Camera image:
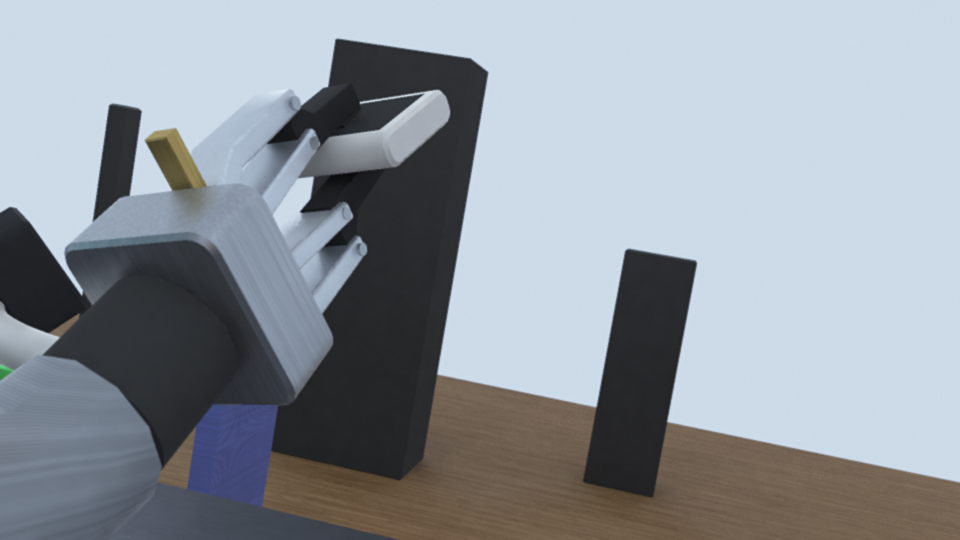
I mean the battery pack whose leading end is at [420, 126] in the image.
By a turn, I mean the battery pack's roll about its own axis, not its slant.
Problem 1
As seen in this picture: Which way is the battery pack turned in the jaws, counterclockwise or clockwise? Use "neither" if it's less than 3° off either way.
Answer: Clockwise
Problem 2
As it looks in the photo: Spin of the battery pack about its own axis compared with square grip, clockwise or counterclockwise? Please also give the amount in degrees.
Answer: Clockwise, 7.6°
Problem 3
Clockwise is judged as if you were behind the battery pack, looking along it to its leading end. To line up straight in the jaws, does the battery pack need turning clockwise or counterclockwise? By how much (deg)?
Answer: Clockwise, 7.6°
